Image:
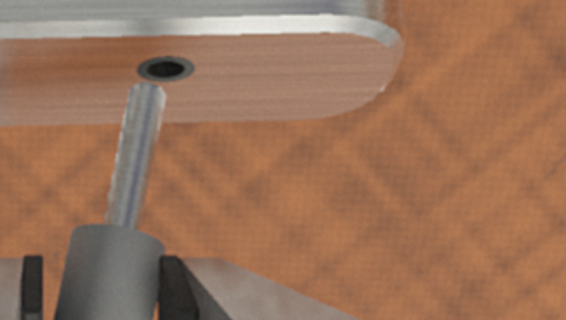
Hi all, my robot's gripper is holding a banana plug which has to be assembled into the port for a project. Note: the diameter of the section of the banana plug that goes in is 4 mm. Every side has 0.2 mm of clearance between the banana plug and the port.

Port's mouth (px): (165, 69)
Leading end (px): (148, 88)
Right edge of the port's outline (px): (185, 68)
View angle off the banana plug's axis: 64°
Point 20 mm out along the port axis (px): (170, 237)
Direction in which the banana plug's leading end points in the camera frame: [0.20, -0.94, 0.27]
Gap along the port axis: 4.3 mm
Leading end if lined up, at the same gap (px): (166, 104)
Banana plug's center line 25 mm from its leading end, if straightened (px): (154, 310)
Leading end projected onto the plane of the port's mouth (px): (147, 52)
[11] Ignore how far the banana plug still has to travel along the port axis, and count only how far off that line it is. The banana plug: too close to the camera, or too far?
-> Too close
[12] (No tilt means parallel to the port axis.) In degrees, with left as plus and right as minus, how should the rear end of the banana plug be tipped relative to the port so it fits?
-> -11°
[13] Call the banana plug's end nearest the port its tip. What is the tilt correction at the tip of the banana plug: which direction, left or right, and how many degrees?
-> Left, 11°
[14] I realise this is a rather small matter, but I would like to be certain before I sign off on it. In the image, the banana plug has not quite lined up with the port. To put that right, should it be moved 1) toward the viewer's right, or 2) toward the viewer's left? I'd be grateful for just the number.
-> 1
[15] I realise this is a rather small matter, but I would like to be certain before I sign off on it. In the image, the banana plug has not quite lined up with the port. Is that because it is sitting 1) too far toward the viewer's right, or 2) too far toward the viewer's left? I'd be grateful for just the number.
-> 2
